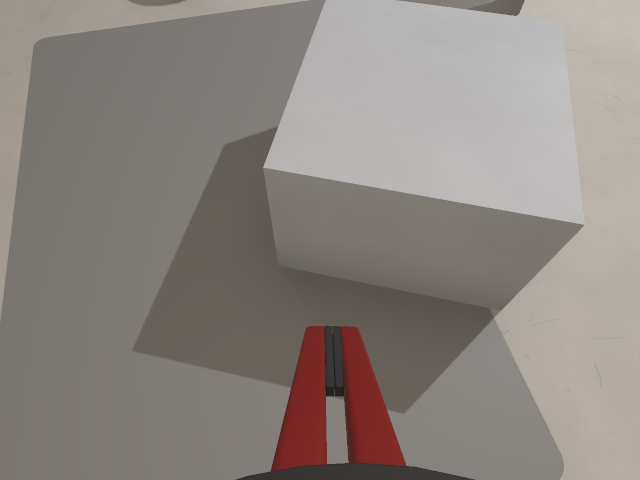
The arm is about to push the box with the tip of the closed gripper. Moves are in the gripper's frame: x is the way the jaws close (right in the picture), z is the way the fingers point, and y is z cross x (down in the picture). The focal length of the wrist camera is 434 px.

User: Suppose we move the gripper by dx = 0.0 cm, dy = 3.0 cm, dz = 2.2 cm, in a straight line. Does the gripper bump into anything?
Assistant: No.

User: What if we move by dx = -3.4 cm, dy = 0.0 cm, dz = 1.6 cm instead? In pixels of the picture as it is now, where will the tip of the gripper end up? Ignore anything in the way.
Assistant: (239, 305)

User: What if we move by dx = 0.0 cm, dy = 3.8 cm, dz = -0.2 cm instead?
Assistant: (329, 422)

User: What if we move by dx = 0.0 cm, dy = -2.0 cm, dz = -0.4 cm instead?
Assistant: (333, 283)

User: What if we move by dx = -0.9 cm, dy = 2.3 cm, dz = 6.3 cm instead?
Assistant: (309, 296)

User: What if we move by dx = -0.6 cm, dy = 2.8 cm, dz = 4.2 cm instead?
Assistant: (315, 330)

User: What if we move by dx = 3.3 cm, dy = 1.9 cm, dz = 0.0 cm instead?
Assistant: (424, 376)

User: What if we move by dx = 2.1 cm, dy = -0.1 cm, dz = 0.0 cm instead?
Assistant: (396, 327)

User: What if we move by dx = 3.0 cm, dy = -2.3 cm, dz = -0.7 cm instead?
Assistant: (435, 281)
